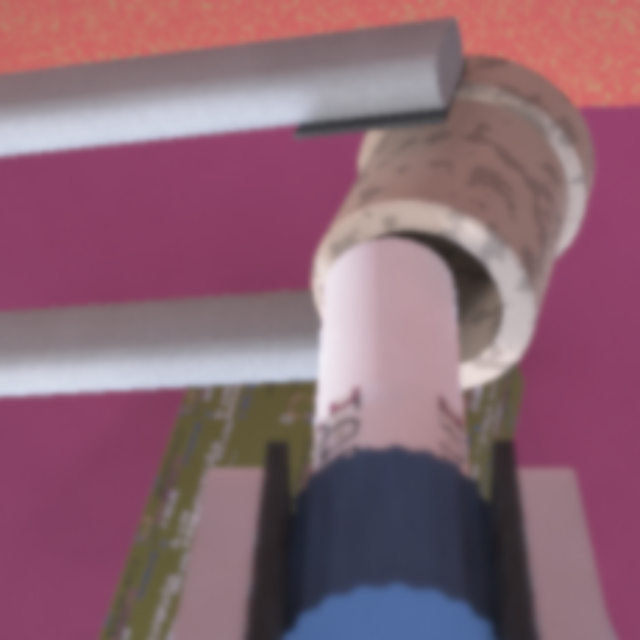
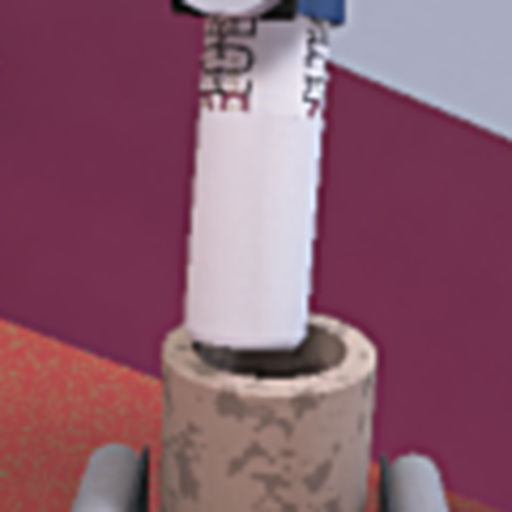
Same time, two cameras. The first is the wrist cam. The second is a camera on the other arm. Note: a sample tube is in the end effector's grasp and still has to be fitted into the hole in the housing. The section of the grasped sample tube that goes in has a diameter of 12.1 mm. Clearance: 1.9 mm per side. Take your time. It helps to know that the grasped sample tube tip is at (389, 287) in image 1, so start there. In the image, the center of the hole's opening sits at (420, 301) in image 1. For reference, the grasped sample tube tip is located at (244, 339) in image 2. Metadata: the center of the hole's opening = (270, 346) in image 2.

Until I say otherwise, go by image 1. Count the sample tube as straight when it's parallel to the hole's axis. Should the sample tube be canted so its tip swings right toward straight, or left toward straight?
Right

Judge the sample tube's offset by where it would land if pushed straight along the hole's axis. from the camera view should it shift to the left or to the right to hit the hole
to the right

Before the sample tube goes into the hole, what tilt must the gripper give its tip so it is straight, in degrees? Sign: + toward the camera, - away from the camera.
+6°

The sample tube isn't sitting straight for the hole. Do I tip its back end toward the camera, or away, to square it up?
Away

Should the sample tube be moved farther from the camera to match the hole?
Yes
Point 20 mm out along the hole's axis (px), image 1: (363, 435)
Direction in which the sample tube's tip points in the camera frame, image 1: [0.01, -0.50, 0.86]
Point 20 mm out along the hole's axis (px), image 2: (279, 157)
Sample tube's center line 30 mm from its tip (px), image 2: (266, 39)
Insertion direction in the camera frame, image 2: [-0.06, 0.95, 0.30]
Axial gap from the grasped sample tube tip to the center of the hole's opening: 1.6 mm
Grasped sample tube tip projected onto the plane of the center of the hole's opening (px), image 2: (243, 354)
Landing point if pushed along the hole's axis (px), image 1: (393, 278)
